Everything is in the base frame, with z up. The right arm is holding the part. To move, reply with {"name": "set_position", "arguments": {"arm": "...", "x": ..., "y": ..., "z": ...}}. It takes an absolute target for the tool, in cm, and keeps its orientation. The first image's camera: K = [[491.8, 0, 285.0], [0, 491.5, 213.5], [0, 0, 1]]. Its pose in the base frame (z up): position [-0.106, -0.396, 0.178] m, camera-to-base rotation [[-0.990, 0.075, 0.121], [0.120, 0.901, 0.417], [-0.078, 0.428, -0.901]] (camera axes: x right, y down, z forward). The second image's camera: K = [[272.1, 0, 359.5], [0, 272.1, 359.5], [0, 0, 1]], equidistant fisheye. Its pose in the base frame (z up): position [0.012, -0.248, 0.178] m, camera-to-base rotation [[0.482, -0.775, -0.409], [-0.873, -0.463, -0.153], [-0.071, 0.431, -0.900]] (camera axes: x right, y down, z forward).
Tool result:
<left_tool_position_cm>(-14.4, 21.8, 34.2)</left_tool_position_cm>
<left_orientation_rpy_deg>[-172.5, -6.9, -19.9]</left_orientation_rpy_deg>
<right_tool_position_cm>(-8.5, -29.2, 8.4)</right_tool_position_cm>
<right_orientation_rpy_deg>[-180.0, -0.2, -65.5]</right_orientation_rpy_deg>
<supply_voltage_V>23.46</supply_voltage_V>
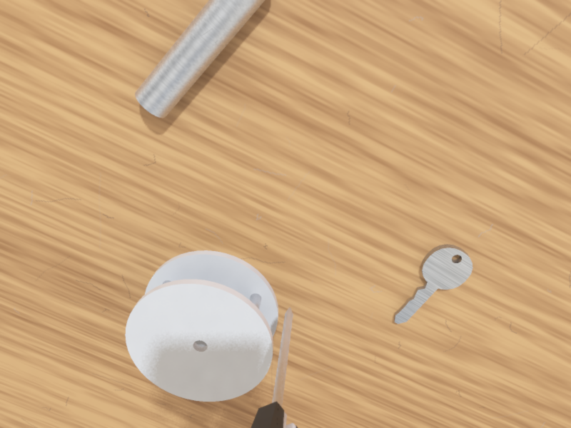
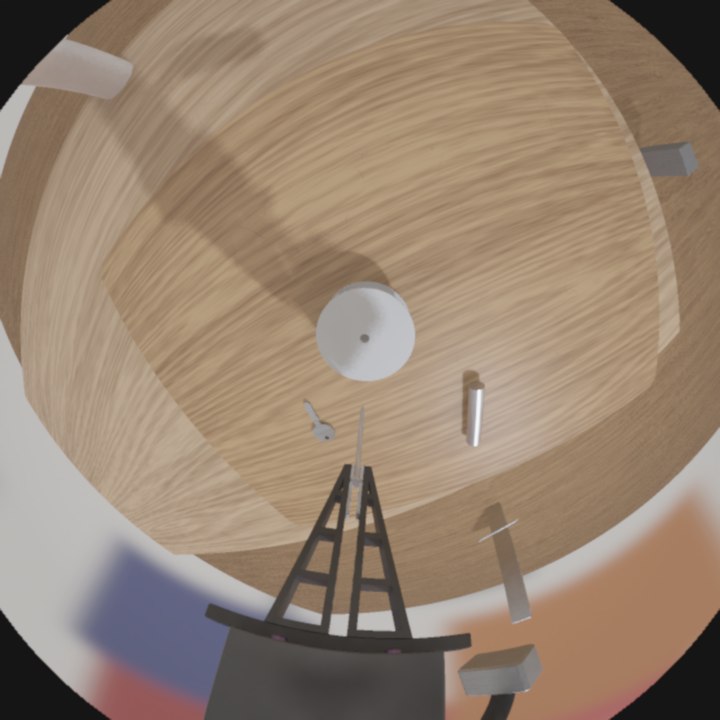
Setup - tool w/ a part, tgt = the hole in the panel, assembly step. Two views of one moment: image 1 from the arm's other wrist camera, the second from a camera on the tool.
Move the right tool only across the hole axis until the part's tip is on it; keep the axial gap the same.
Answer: {"name": "set_position", "arguments": {"arm": "right", "x": -4.6, "y": -27.1, "z": 8.4}}
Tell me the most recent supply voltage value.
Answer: 23.46 V
